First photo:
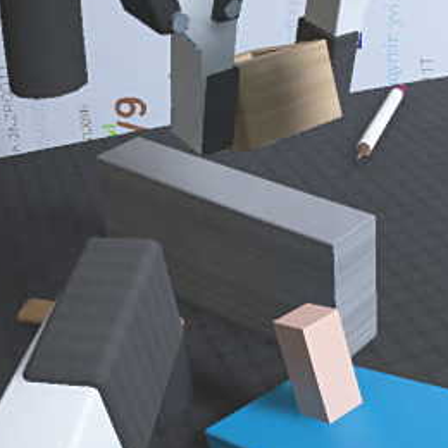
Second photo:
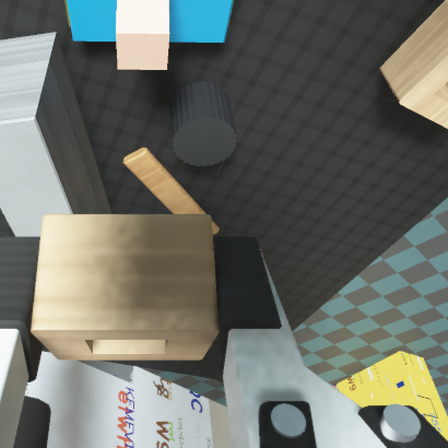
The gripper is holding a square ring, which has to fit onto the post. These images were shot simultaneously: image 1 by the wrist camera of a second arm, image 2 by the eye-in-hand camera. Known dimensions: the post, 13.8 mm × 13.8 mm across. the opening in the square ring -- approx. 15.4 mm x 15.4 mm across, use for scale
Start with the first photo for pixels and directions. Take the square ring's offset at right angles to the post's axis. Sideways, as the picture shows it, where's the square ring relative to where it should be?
Too far right

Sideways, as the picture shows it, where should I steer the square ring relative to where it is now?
Further left

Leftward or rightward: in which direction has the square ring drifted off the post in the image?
Rightward

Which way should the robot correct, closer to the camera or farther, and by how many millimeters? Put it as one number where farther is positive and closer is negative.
-2.4 mm

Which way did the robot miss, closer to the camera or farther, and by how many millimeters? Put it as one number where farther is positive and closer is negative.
+2.4 mm

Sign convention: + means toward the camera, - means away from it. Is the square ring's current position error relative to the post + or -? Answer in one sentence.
The error is -.
